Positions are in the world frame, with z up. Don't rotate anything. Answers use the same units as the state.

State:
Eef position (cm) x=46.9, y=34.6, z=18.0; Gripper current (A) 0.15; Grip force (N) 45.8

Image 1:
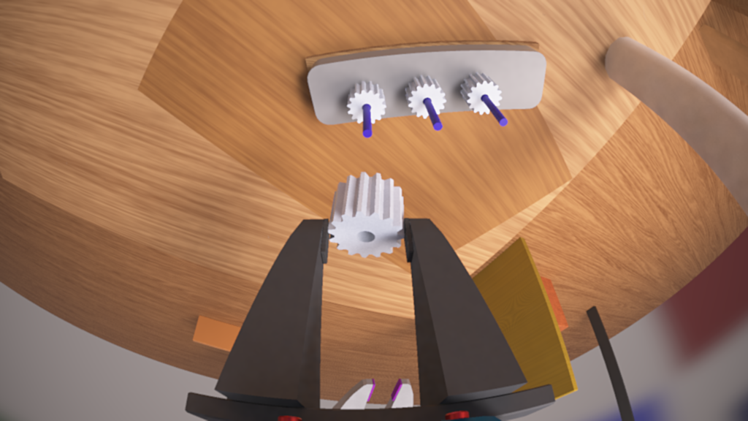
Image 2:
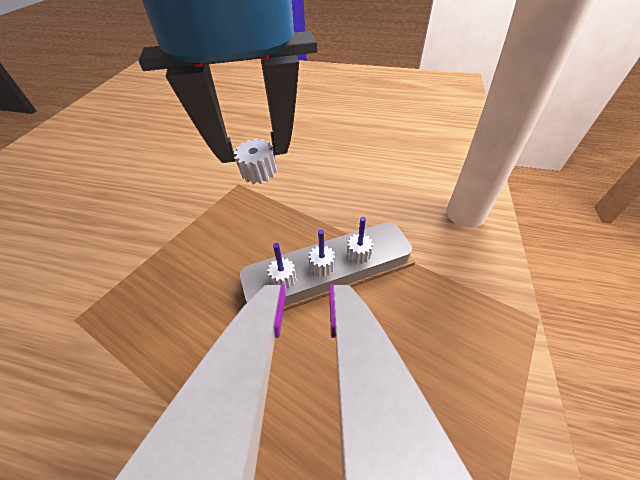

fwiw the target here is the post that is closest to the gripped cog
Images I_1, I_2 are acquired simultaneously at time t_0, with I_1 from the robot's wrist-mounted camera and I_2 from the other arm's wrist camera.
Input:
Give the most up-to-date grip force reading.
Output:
45.8 N
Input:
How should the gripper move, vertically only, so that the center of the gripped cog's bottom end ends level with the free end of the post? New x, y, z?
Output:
x=46.9, y=34.6, z=10.2
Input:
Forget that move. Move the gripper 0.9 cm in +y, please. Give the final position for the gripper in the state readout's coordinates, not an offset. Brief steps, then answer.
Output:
Now at x=46.9, y=34.6, z=18.0
Move by x=0.0, y=0.9, z=0.0
x: 46.9 + 0.0 = 46.9
y: 34.6 + 0.9 = 35.5
z: 18.0 + 0.0 = 18.0
Final answer: x=46.9, y=35.5, z=18.0
